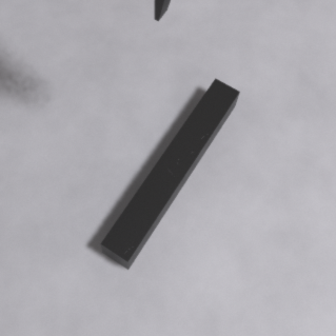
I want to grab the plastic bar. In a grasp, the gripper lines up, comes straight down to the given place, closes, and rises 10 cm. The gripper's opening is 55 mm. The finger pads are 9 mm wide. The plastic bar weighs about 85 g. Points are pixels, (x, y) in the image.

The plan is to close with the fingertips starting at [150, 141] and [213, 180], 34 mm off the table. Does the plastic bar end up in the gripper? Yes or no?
No
